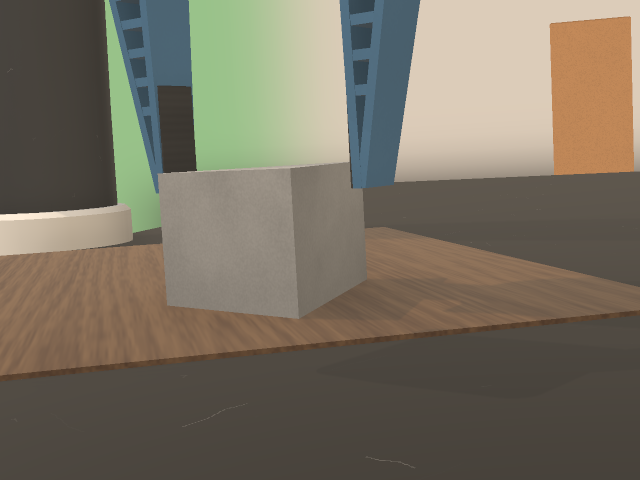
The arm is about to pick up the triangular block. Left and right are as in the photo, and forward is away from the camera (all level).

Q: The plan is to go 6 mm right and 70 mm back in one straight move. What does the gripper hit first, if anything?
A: The triangular block
